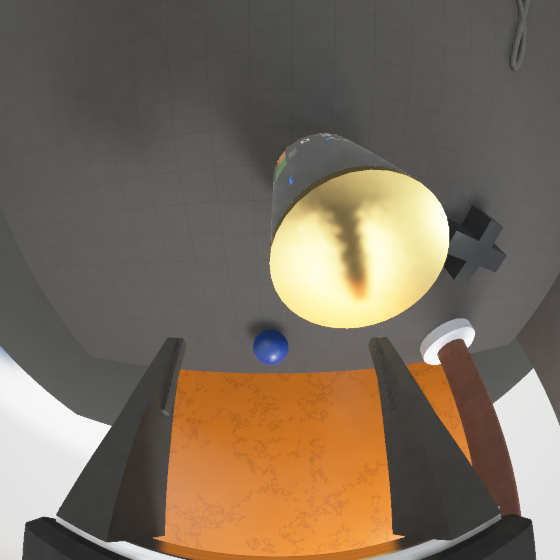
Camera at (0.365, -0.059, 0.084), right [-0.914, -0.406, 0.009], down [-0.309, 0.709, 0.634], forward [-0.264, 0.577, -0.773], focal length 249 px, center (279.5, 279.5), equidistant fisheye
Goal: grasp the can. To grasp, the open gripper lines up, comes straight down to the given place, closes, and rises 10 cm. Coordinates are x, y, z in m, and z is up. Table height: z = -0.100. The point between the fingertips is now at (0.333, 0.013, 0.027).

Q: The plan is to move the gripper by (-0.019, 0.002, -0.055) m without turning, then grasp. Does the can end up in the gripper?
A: No.
